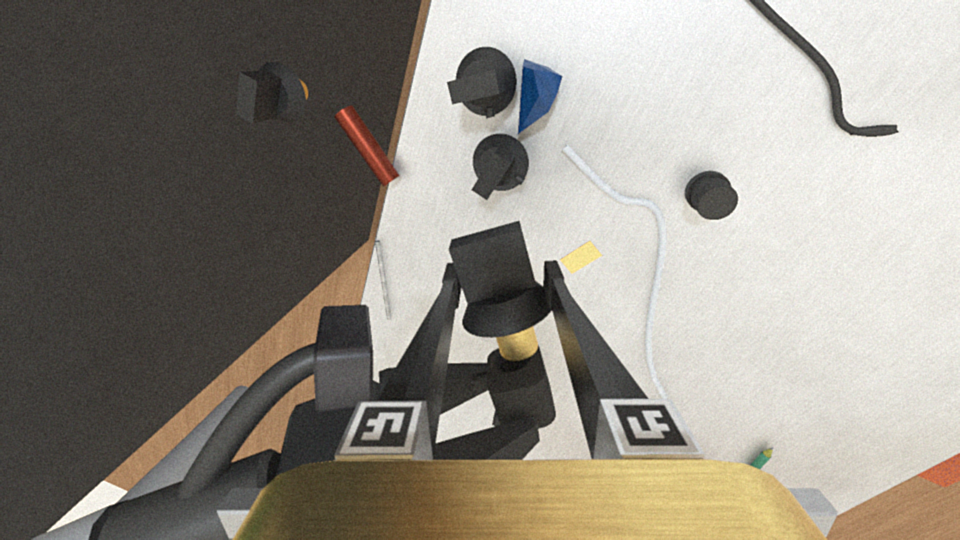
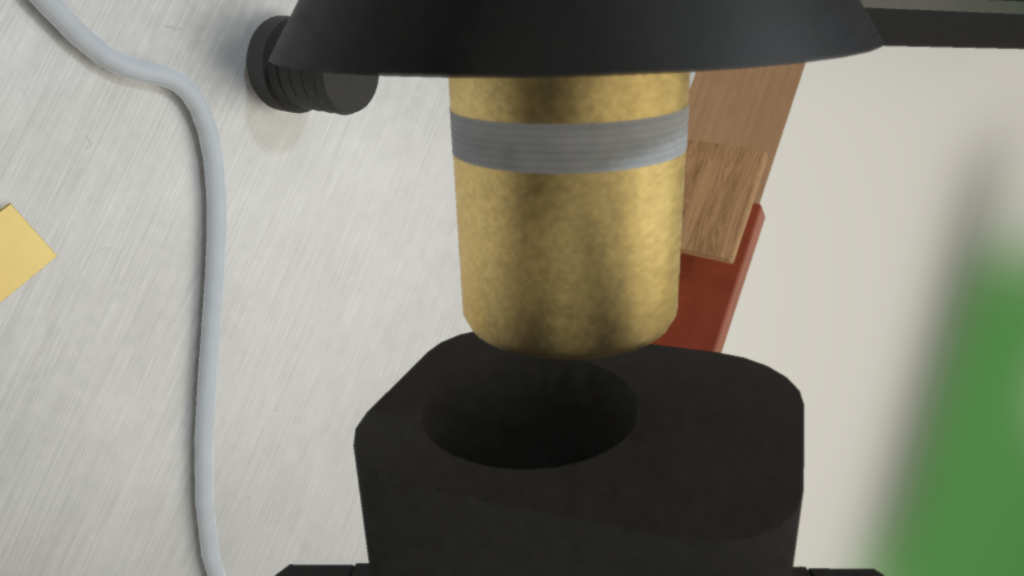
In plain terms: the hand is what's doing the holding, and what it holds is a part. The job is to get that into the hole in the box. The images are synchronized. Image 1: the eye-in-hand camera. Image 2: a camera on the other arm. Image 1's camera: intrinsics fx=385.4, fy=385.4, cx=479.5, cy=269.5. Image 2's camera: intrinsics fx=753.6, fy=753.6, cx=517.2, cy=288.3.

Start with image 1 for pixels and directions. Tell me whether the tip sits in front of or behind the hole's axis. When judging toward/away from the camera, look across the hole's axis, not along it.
in front
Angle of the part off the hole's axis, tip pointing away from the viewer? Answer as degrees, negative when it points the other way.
0
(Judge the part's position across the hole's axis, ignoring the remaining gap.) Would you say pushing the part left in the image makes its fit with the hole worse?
No
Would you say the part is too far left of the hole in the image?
No
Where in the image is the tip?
[519, 348]
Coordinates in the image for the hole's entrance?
[512, 359]
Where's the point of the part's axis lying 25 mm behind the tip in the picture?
[507, 309]
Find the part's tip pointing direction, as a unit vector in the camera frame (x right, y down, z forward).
[0.28, 0.89, 0.37]
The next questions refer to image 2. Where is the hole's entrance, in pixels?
[528, 404]
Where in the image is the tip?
[568, 313]
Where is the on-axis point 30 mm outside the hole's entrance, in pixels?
[519, 78]
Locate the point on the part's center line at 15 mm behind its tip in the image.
[568, 160]
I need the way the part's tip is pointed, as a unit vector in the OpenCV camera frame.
[0.03, 0.93, 0.38]
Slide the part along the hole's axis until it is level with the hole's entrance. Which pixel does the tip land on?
[569, 379]
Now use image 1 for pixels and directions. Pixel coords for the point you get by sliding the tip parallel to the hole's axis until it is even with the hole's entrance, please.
[522, 359]
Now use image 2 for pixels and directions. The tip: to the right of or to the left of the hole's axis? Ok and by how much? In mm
right, 4 mm
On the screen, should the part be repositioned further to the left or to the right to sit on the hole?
It should be repositioned further to the left.
